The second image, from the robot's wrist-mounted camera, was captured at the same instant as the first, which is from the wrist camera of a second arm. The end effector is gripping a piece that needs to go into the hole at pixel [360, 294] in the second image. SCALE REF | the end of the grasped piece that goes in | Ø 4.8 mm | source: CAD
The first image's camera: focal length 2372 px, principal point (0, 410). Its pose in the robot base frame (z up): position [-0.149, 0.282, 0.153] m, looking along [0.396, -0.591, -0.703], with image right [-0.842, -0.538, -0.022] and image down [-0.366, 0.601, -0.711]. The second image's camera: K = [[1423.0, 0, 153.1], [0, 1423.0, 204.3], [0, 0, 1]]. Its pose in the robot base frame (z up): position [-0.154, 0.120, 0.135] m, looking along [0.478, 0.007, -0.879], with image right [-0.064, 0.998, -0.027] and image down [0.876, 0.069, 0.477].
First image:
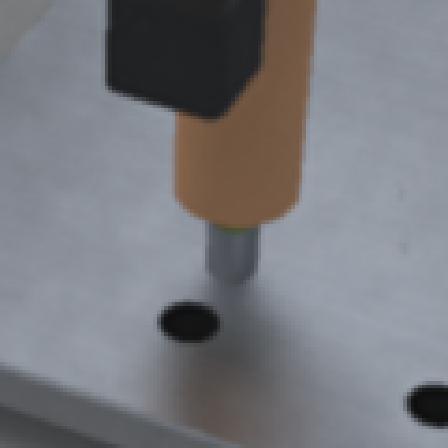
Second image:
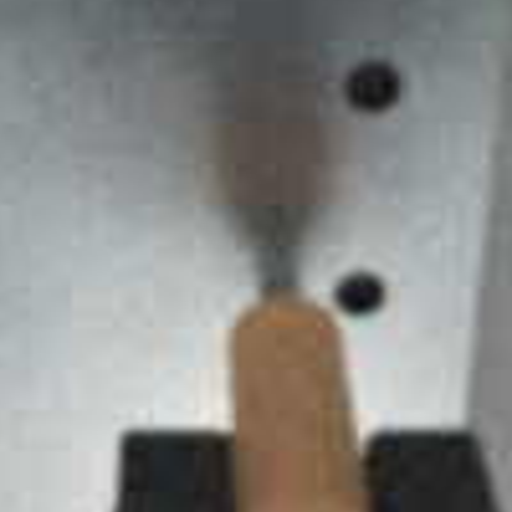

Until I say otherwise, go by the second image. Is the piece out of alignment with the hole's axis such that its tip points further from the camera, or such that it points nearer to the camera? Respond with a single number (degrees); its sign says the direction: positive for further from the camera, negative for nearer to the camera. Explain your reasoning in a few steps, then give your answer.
If it were straight, the piece would be seen about 32° from end-on
It's seen about 32° from end-on
Its tail end leans 32 - 32 = 0°
=> 0

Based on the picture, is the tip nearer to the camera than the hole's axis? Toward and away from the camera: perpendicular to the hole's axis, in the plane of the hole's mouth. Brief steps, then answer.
The second image: tip at (280, 292), hole at (360, 294)
The first image: tip at (231, 267), hole at (189, 322)
Let g be the gap along the axis, d the offset away from the second image's camera, and s the offset to the right in the second image
s ≈ -8.1 mm
In the second image it looks -1.7 mm out along the axis: 0.54 g + 0.84 d + 0.04 s = -1.7
In the first image it looks 5.2 mm out along the axis: 0.74 g + 0.16 d - 0.66 s = 5.2
Solving: g = 0.2 mm, d = -1.8 mm
=> Yes

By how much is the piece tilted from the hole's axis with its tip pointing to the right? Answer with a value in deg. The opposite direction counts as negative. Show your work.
Tip at (280, 292)
30 mm back along its center line: (298, 479)
If it were straight, that would be at (298, 479)
The difference has a component of 0.0 px to the right
At about 11.79 px/mm, that's 0.0 / 11.79 = 0.0 mm
Its tail end leans asin(0.0 / 30) = 0° that way
=> 0

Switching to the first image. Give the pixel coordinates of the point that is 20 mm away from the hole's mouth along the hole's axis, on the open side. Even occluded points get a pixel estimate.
(197, 145)

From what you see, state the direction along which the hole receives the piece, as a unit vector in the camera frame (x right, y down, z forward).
[0.02, 0.71, 0.70]

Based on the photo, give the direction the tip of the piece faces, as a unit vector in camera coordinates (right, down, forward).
[0.02, 0.71, 0.70]

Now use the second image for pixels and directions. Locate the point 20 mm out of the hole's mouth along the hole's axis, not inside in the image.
(382, 411)

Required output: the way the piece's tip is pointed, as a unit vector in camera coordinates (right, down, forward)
[0.03, -0.48, 0.88]

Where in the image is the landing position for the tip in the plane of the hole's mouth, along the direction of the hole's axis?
(280, 291)

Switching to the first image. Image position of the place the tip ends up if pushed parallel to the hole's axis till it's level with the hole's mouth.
(231, 268)

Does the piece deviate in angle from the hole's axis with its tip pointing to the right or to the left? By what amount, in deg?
0 degrees
